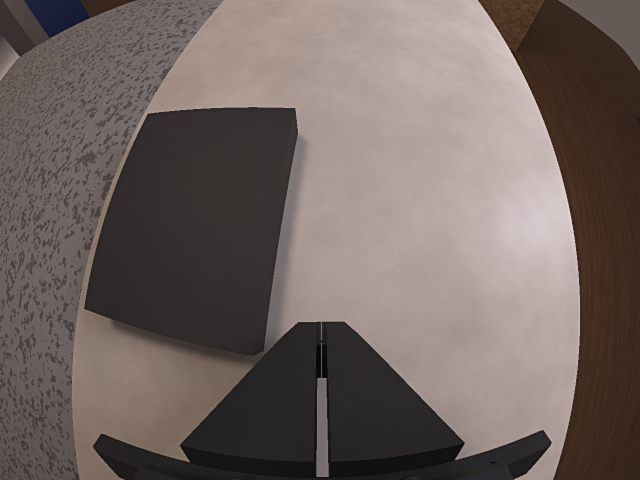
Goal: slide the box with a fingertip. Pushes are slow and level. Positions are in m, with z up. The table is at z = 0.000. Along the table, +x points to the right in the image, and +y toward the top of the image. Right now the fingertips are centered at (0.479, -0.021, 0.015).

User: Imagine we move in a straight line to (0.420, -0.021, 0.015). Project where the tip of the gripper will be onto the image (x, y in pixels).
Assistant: (188, 330)

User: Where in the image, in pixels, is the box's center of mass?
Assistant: (187, 212)

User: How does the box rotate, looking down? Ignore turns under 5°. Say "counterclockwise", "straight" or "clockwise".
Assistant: clockwise

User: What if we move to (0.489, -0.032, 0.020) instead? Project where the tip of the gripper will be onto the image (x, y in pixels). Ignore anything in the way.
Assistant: (346, 364)

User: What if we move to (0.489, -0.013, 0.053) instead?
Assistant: (353, 318)
